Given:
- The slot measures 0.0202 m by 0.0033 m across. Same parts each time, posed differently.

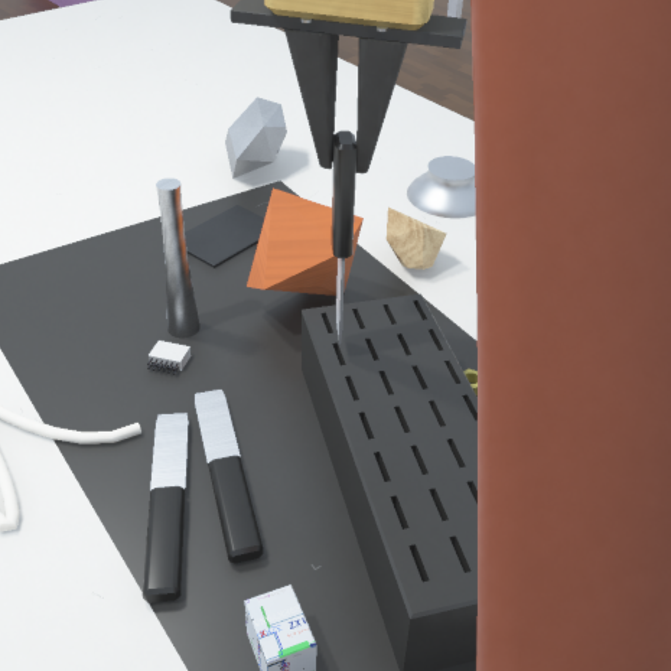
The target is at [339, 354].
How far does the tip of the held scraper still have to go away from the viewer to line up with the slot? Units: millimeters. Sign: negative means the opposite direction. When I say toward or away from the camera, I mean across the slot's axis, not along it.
-4.9

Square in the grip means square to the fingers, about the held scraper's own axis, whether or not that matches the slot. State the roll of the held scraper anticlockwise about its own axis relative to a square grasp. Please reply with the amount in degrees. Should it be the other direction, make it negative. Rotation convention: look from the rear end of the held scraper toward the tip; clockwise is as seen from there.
+17
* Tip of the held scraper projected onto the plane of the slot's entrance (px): [338, 348]

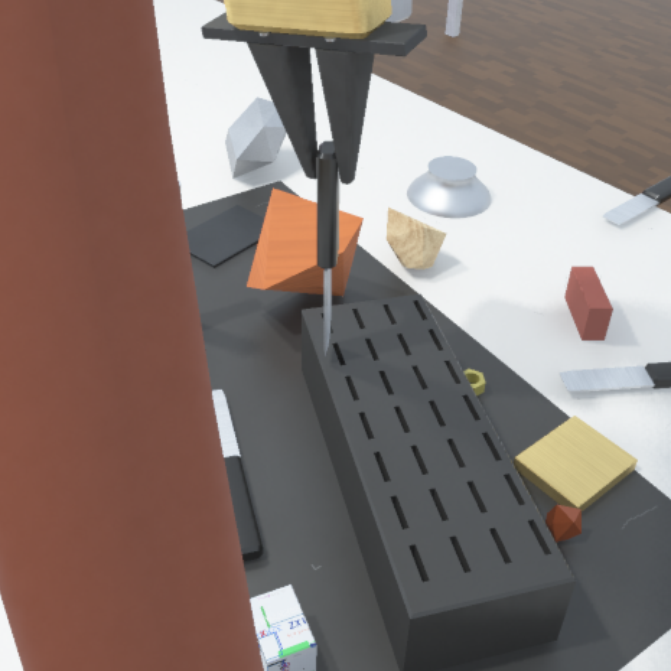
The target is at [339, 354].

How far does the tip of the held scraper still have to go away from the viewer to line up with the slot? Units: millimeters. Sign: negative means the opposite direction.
+0.6

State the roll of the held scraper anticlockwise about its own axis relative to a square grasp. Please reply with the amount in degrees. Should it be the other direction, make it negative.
+22
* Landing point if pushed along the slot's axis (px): [327, 354]

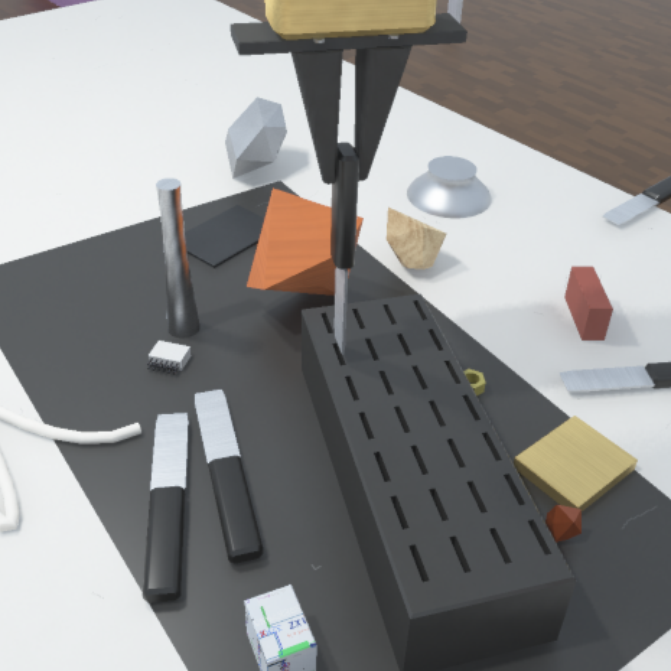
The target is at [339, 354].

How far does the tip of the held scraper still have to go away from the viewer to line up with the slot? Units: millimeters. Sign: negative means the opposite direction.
0.0

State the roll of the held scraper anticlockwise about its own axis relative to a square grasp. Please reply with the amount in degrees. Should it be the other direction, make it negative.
0
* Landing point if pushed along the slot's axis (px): [339, 354]

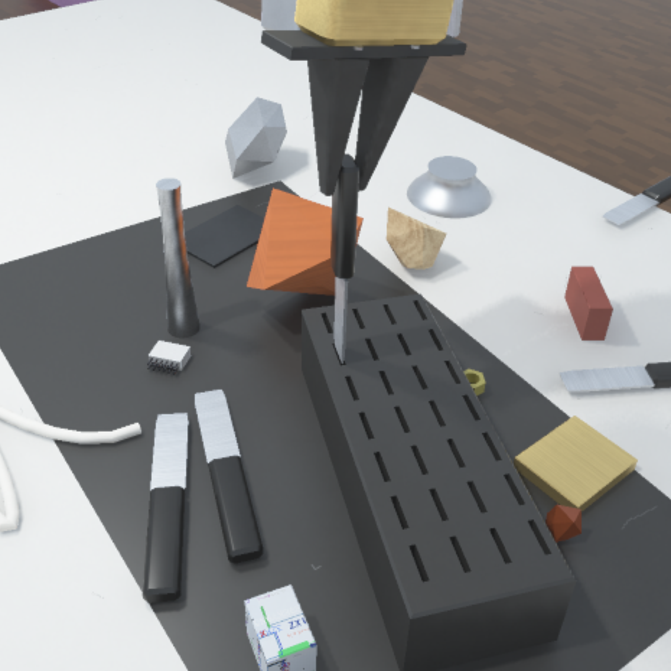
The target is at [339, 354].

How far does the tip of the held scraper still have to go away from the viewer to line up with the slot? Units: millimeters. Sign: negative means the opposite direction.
+0.2

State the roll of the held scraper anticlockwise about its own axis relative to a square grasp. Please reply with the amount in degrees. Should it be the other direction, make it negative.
-22
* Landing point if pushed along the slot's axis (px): [339, 354]

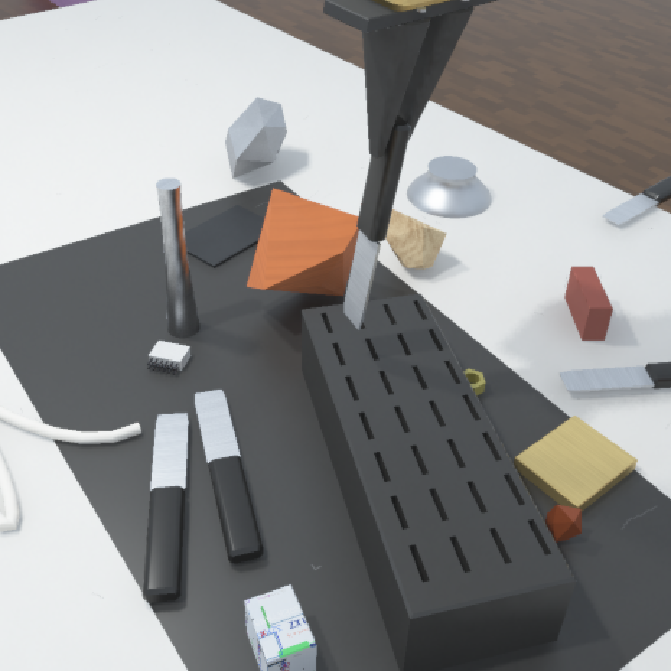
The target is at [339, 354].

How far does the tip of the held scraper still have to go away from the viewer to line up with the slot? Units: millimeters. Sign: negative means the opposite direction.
-1.8

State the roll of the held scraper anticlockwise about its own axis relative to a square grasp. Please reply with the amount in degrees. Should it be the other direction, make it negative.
-20
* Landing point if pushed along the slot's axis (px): [350, 352]

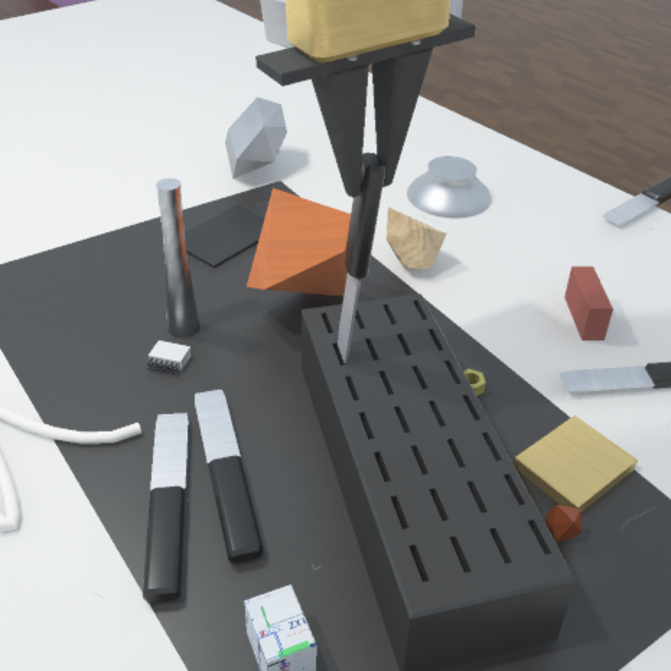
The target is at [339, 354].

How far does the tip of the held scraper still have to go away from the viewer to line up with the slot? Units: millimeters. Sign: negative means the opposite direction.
+1.1

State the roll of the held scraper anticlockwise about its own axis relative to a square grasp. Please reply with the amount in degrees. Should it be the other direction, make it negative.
-18
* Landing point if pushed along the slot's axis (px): [341, 355]

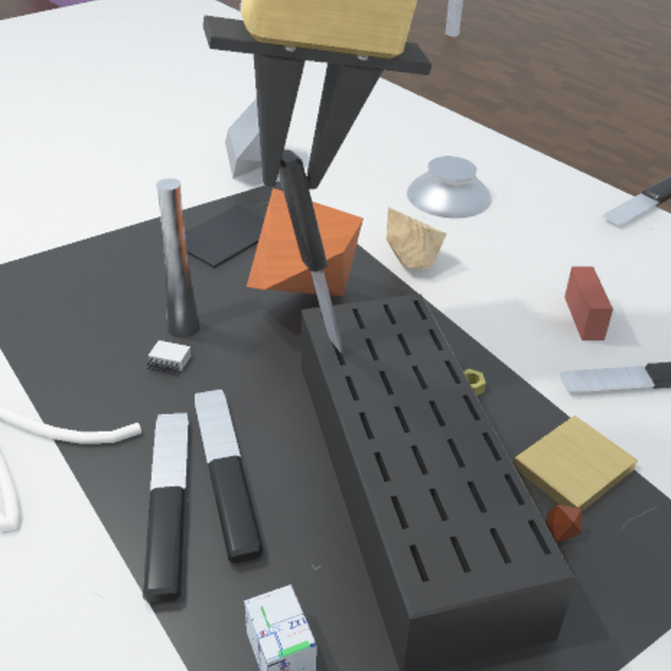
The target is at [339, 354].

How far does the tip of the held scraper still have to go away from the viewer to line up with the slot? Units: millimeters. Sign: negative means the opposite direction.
-5.0

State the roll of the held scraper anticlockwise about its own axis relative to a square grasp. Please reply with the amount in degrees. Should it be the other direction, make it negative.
+9
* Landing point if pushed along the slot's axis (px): [336, 348]

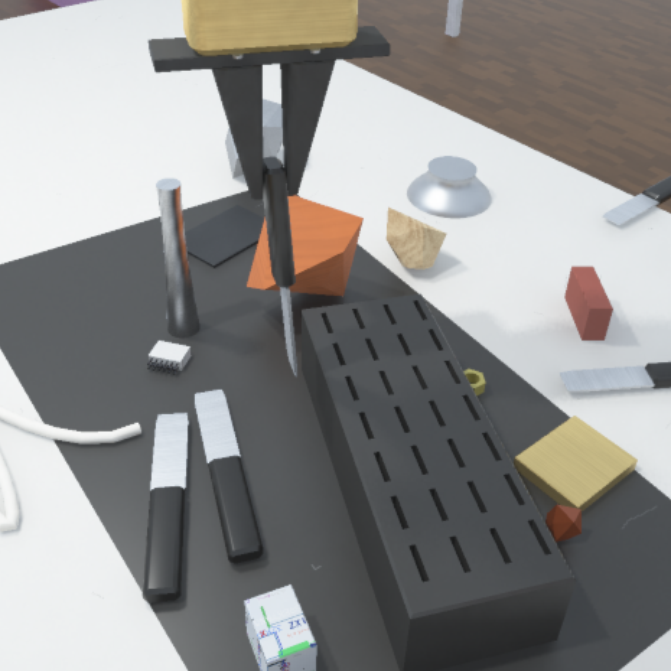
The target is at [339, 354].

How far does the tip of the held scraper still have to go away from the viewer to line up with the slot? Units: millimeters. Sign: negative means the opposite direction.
+15.2

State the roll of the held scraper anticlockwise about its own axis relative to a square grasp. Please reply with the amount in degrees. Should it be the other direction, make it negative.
0
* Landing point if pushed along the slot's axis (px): [292, 371]
